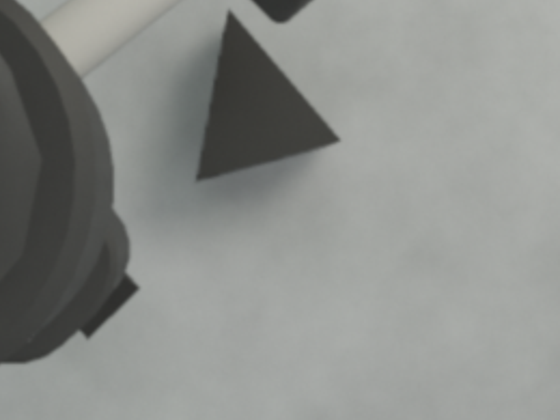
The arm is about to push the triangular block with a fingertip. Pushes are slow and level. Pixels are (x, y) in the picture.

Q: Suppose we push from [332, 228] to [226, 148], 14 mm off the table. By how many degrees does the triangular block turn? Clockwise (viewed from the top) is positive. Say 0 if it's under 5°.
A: 27
